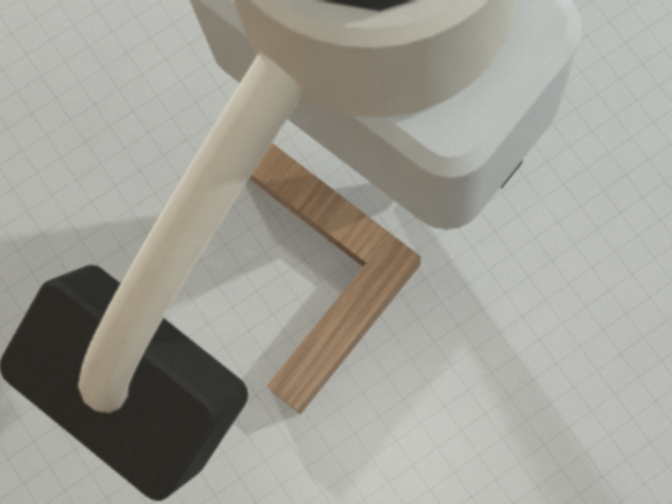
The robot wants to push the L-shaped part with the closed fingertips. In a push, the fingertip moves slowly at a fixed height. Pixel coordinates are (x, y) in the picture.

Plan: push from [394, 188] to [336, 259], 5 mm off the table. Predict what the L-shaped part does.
It slides along with almost no turn.
